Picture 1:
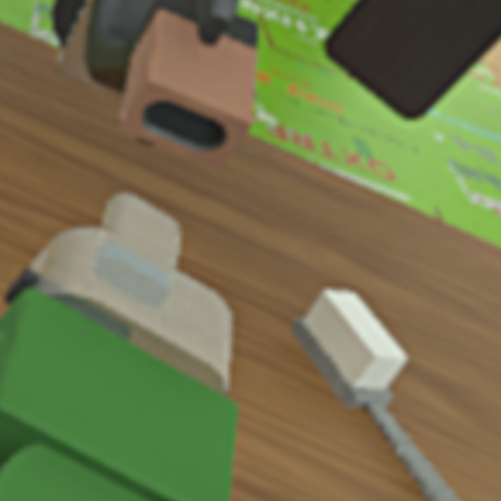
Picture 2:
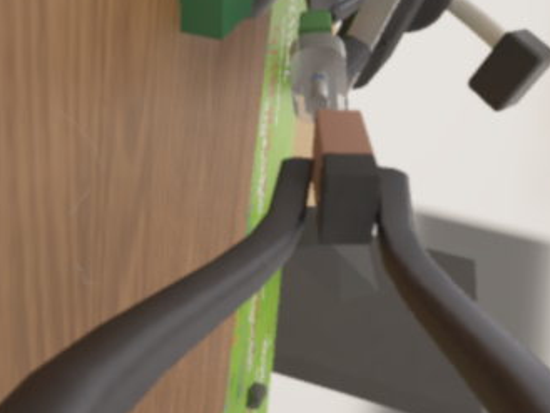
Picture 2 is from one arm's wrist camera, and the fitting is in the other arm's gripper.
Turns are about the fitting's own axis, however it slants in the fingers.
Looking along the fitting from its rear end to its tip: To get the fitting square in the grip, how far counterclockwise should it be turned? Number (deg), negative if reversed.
28
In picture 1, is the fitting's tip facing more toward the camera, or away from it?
Away
